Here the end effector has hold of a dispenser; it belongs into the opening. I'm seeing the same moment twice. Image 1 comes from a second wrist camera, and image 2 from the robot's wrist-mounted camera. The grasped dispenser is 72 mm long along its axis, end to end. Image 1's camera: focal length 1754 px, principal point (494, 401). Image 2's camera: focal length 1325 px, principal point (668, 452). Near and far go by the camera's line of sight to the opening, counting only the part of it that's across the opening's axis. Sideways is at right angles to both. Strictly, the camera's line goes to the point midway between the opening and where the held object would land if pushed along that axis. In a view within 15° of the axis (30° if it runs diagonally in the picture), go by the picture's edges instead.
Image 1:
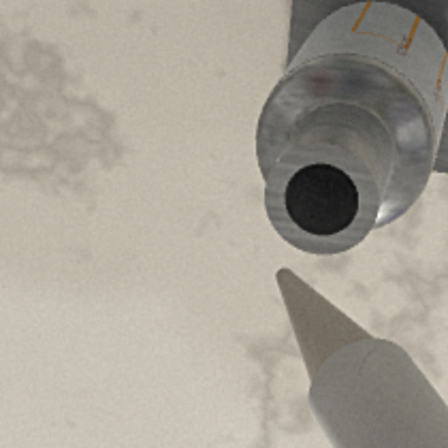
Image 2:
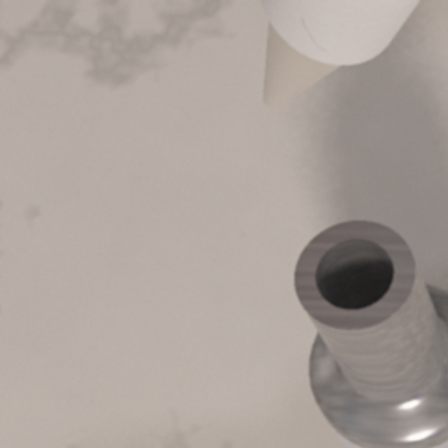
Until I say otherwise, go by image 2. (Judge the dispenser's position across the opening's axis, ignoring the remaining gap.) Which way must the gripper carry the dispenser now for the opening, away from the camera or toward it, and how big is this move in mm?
Toward the camera, 1.3 mm.
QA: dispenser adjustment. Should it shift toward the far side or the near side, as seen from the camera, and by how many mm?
Near side, 1.3 mm
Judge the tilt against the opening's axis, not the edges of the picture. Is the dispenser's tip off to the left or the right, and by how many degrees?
The left, 19°
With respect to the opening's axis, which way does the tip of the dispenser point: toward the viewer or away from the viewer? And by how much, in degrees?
23° away
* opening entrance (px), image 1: (321, 199)
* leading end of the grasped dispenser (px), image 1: (283, 275)
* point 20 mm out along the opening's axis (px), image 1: (303, 240)
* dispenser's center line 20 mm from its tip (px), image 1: (342, 359)
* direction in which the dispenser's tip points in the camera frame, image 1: [-0.42, -0.53, 0.74]
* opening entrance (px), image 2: (354, 274)
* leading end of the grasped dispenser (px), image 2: (272, 99)
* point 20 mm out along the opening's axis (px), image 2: (317, 200)
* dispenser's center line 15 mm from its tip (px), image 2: (303, 45)
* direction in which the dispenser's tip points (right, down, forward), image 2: [-0.46, 0.12, 0.88]
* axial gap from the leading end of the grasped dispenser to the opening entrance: 39.1 mm
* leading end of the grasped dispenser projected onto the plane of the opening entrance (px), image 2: (354, 264)
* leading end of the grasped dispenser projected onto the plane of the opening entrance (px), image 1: (321, 190)
